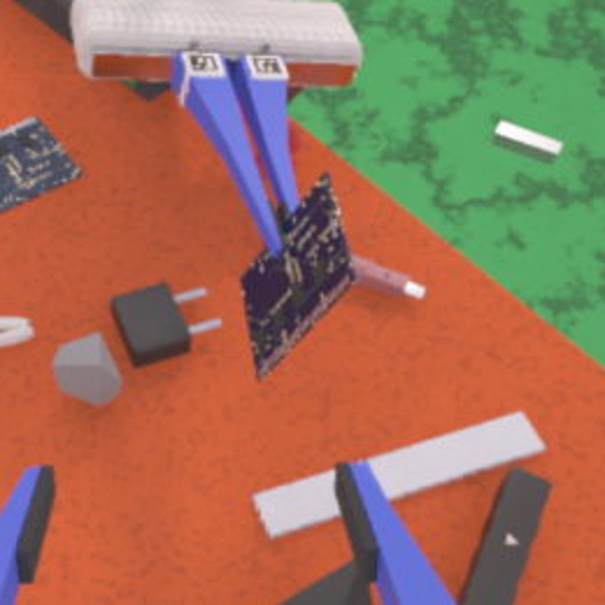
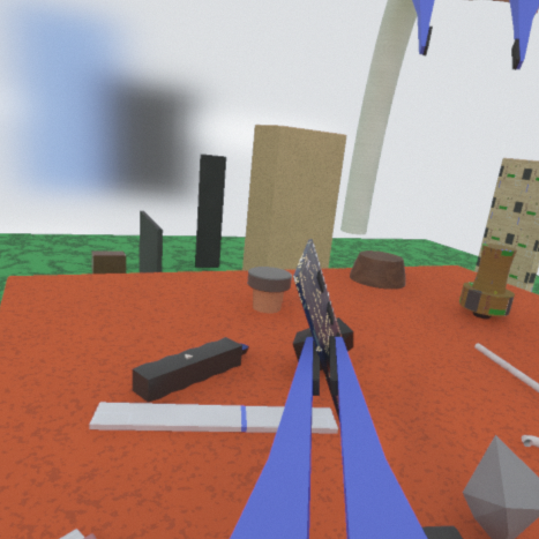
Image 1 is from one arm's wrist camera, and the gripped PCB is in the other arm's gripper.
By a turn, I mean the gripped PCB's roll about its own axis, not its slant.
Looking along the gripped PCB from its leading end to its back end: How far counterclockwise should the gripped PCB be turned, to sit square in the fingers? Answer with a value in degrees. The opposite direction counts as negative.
15
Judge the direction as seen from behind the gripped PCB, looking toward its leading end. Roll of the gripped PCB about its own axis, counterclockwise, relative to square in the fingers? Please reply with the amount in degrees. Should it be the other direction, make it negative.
15
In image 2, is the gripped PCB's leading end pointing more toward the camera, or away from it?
away
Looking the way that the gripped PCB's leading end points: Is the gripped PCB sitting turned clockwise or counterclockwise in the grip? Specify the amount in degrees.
counterclockwise, 15 deg
